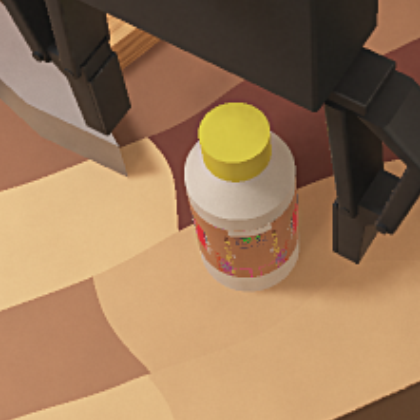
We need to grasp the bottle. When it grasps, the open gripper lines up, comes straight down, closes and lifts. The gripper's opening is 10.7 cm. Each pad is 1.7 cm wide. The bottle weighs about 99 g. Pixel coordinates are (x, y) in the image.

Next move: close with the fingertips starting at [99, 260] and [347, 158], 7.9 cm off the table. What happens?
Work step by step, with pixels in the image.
Way in: clear.
The fingers overlap it by 2.1 cm from their tips.
They meet a corner or a slope.
That's too steep for friction to hold.
Answer: It slips out as the fingers close.
